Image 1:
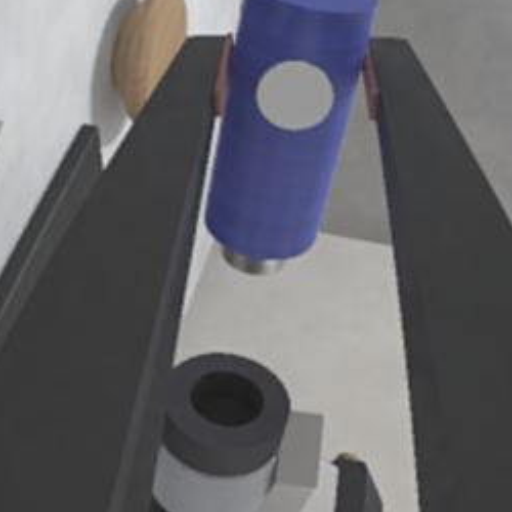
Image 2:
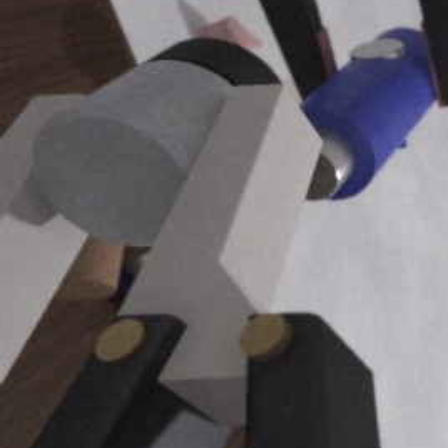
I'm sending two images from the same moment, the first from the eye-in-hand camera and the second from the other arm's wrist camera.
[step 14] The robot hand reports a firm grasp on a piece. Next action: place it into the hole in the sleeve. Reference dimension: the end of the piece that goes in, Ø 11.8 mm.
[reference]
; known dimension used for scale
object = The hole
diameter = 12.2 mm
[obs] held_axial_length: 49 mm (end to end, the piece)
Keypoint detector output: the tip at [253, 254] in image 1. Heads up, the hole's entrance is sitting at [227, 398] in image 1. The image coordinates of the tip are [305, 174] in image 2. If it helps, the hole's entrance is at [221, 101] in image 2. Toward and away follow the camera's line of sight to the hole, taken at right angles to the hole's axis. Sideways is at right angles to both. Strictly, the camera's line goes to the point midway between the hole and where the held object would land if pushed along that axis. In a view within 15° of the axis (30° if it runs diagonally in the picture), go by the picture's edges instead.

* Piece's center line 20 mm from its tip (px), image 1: [275, 156]
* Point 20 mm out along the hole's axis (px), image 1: [247, 308]
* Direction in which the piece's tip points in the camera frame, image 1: [-0.16, 0.86, 0.48]
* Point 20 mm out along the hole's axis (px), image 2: [286, 52]
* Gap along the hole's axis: 0.014 m
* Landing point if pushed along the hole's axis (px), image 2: [264, 217]
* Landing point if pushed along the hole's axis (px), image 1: [240, 313]
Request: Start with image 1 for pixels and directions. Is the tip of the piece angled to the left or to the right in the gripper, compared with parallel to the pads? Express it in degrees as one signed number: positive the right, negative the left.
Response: -11
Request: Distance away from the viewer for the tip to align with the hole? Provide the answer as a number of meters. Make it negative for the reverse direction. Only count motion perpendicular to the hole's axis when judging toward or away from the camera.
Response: -0.021
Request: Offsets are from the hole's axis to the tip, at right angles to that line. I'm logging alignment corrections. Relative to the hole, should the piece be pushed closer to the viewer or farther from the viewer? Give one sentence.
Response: It should be pushed closer to the viewer.
